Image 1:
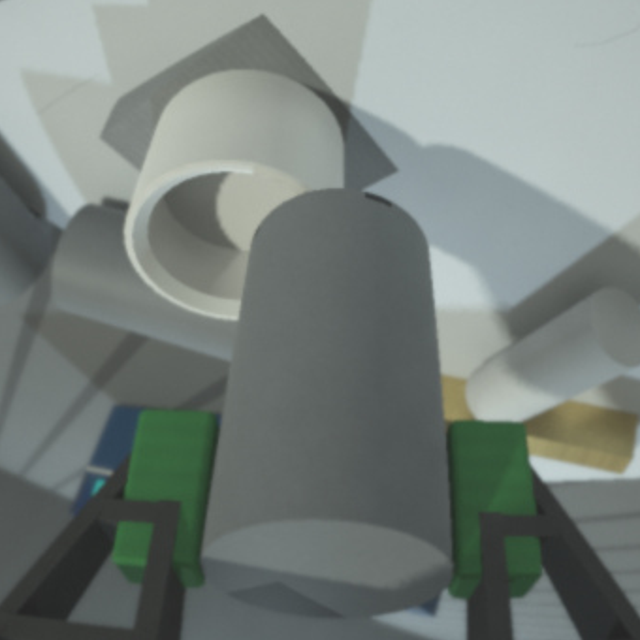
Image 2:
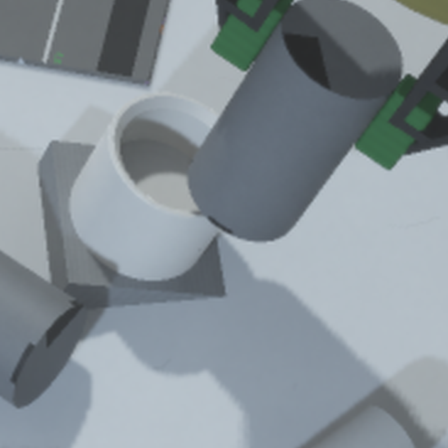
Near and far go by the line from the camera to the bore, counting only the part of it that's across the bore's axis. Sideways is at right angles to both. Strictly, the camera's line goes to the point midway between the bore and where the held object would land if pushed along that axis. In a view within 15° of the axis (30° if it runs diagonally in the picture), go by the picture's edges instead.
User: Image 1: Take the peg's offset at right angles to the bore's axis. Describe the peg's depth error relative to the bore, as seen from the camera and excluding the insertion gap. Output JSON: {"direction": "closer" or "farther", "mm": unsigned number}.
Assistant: {"direction": "closer", "mm": 1}
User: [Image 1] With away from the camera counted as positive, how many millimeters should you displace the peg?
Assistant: 1 mm
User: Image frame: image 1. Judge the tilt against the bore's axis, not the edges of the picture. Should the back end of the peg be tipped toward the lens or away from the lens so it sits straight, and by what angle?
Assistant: Away from the lens, 3°
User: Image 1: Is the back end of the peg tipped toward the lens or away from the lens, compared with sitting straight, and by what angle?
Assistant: Toward the lens, 3°
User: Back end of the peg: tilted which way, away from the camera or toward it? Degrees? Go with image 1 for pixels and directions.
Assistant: Toward the camera, 3°
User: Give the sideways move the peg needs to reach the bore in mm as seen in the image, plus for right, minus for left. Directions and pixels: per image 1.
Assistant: -16 mm
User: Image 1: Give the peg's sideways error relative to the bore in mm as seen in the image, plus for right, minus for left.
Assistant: +16 mm
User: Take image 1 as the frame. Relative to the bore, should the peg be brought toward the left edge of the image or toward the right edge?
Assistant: It should be brought toward the left edge.
